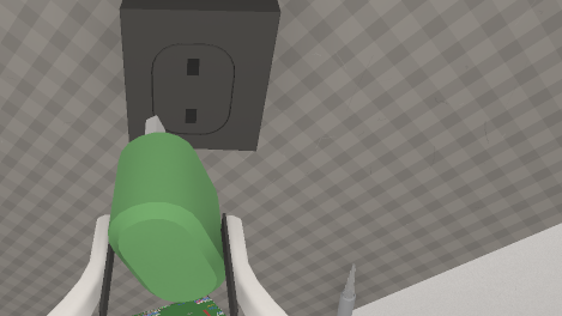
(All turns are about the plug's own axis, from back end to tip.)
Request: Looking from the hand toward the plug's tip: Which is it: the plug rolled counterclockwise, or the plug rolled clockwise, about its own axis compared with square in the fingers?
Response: Counterclockwise
